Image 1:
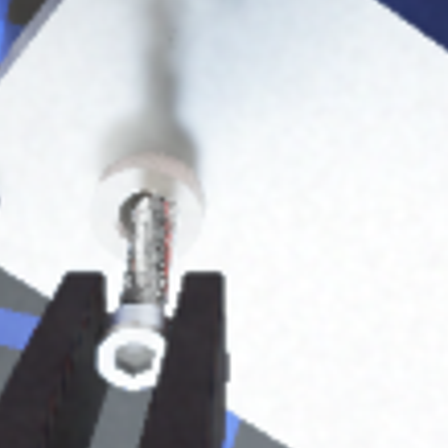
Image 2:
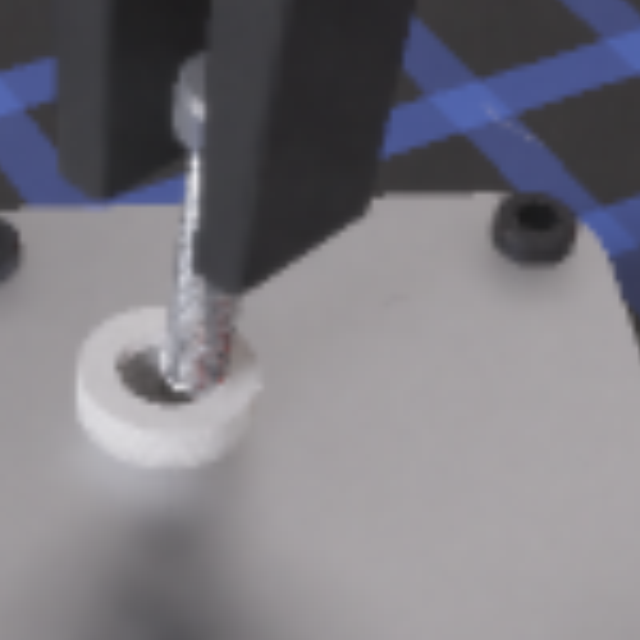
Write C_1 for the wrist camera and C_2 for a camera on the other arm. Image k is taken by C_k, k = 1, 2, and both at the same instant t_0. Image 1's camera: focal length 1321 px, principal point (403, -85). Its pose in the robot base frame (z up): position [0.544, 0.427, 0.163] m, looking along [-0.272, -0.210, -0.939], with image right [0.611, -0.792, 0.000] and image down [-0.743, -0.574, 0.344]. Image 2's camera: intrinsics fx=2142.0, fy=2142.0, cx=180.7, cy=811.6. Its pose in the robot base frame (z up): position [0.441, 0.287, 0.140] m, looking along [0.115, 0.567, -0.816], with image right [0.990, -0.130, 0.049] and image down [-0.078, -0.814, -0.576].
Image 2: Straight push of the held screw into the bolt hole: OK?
Not yet. Swing the held screw's rear end 4 degrees to the left and 3 degrees away from the viewer, pivoting on its tip. Move the held screw 1.8 mm to the left. Then push it straight in.
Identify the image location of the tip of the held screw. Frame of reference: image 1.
(157, 212)
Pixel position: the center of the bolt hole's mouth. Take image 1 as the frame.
(145, 218)
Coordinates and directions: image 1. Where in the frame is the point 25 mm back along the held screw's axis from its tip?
(134, 358)
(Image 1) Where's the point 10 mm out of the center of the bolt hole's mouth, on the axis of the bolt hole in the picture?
(127, 271)
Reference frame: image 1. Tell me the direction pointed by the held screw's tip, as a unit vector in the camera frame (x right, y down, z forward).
[-0.09, -0.34, 0.94]
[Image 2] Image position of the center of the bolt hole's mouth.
(168, 368)
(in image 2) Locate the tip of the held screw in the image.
(193, 369)
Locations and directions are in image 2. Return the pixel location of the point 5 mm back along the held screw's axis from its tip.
(202, 318)
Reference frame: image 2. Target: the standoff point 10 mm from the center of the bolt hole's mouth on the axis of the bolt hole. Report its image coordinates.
(175, 257)
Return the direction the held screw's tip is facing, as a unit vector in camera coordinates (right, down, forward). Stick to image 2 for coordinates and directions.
[-0.11, 0.52, 0.85]
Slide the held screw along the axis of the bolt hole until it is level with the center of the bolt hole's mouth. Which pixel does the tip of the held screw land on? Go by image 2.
(193, 372)
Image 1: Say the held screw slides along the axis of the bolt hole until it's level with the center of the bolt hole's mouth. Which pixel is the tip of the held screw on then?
(157, 211)
